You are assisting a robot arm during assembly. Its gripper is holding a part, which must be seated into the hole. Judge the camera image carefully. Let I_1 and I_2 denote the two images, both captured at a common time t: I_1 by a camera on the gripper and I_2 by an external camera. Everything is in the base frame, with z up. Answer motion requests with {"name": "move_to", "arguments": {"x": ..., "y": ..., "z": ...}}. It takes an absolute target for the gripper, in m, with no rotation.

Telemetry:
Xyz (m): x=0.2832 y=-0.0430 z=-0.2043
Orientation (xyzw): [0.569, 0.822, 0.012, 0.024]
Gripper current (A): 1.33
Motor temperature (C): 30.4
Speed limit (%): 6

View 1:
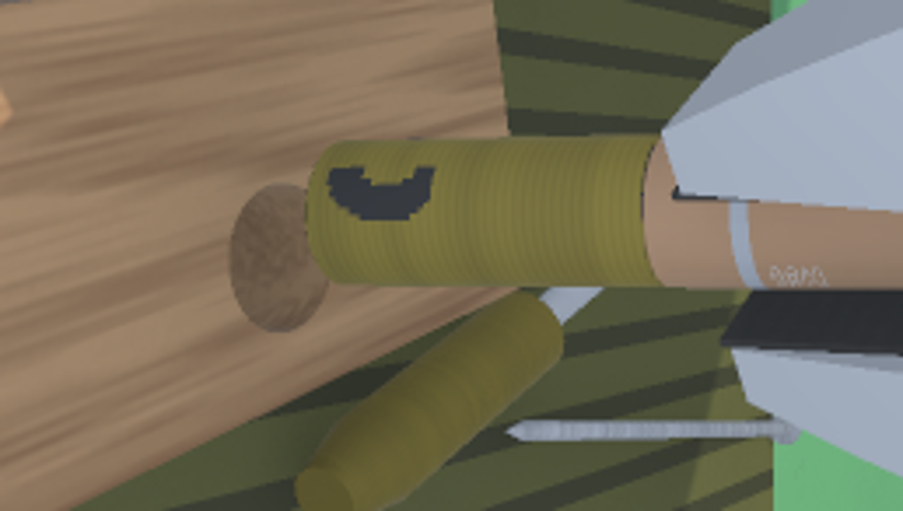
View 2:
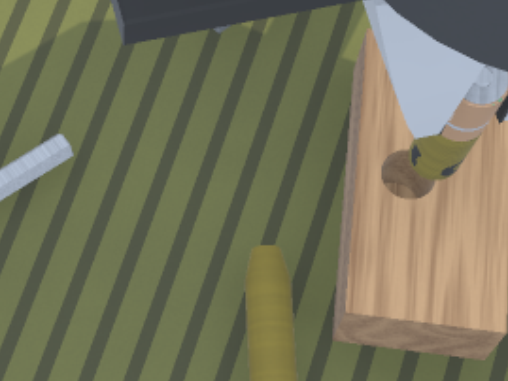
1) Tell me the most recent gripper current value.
1.33 A
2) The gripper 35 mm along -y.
{"name": "move_to", "arguments": {"x": 0.2832, "y": -0.0780, "z": -0.2043}}
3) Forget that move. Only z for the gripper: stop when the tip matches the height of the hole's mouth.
{"name": "move_to", "arguments": {"x": 0.2832, "y": -0.0430, "z": -0.2114}}
